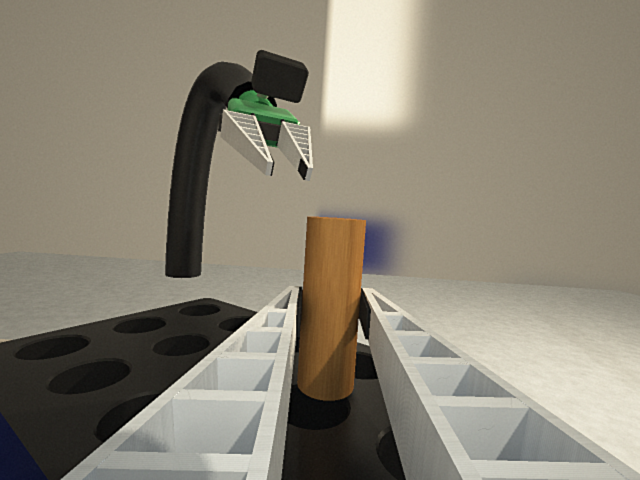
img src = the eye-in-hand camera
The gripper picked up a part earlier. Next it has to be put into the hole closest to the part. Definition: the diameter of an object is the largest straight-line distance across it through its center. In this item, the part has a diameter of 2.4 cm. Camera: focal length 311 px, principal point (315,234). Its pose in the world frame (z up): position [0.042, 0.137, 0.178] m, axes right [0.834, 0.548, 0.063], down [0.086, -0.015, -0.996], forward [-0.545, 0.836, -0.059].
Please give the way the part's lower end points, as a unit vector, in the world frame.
[-0.01, 0.02, -1.00]

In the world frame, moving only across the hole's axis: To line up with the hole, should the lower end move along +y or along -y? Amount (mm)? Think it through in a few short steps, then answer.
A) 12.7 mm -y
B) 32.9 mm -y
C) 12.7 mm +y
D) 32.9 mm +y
Move right ≈ -4.7 mm, along [0.86, 0.51, 0.00]
Move to the far side ≈ -12.0 mm, along [-0.51, 0.86, 0.00]
y: -4.7 × 0.51 + -12.0 × 0.86 = -12.7 mm
Answer: A

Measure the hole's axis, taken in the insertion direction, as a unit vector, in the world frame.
[0.00, 0.00, -1.00]

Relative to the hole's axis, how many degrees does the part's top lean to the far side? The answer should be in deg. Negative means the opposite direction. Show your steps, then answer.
If it were straight, the part would be seen about 61° from end-on
It's seen about 60° from end-on
Its top leans 61 - 60 = 1° to the near side, so its lower end points to the far side
Answer: -1

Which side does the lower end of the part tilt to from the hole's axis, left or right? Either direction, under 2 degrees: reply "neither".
neither

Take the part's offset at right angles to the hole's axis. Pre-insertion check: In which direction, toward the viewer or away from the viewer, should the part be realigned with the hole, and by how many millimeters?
Toward the viewer, 12.0 mm
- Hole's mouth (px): (312,403)
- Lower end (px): (325,383)
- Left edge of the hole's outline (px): (277,400)
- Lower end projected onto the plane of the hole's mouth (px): (325,387)
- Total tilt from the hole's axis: 1 degree
